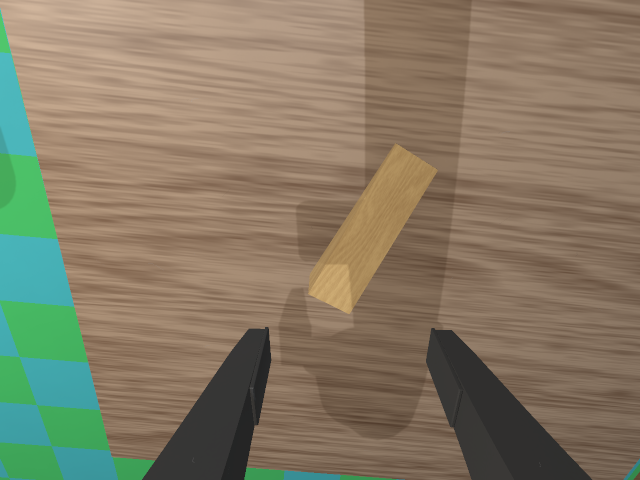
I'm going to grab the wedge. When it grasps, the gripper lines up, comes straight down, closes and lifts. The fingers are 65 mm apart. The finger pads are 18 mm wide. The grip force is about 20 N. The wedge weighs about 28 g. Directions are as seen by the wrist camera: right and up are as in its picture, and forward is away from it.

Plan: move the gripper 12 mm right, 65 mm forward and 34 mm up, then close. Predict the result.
The fingers miss it, and close on air.

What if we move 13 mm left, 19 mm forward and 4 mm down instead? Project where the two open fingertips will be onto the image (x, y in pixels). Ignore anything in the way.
[248, 340] and [386, 341]

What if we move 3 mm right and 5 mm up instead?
[276, 332] and [434, 333]

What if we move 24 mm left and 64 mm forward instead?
[246, 310] and [353, 311]

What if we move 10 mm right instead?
[294, 343] and [452, 344]

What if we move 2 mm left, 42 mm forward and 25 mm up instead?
[277, 273] and [398, 273]

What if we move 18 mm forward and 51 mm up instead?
[276, 221] and [415, 222]

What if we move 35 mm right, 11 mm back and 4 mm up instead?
[357, 342] and [530, 343]

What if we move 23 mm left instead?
[213, 343] and [371, 344]
